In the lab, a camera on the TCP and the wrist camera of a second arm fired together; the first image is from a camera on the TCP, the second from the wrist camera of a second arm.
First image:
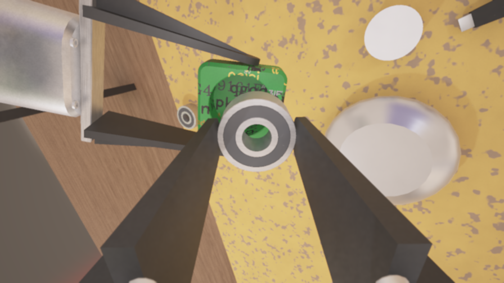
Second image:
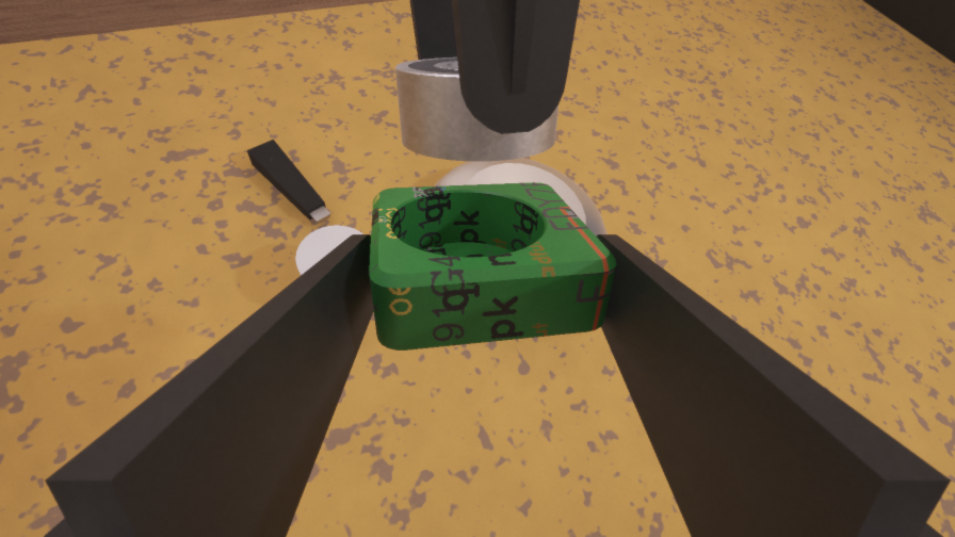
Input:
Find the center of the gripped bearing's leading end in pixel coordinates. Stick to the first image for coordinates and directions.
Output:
[256, 126]

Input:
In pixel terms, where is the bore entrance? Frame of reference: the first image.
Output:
[240, 107]

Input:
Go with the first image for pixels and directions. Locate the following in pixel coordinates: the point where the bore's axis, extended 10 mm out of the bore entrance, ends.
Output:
[239, 112]

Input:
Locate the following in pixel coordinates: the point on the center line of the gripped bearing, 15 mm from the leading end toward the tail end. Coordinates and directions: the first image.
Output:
[256, 136]

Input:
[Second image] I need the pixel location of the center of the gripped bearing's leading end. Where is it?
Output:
[478, 138]

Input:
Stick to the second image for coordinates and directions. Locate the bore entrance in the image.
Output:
[468, 218]

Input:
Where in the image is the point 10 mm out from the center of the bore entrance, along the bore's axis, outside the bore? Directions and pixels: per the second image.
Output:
[468, 182]

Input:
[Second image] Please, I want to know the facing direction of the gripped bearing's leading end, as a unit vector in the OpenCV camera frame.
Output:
[0.00, 0.85, 0.52]

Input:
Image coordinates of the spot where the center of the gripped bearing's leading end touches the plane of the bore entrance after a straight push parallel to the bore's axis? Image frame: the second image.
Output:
[476, 202]

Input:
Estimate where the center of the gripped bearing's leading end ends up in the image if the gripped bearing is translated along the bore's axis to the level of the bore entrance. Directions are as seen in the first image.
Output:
[256, 115]

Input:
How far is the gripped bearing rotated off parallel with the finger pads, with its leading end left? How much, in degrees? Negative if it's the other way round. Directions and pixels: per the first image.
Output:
0

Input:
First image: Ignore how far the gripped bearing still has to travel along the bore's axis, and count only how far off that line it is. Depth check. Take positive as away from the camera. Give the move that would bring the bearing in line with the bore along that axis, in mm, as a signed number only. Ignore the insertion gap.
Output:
-4

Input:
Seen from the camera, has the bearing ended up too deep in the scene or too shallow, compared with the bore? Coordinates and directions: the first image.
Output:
Too deep

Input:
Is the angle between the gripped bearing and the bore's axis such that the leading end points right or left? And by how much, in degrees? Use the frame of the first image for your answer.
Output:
Left, 1°

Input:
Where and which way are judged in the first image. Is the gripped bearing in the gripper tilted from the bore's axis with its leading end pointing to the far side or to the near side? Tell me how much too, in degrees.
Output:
Far side, 2°

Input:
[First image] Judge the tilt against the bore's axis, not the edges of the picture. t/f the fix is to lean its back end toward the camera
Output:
false
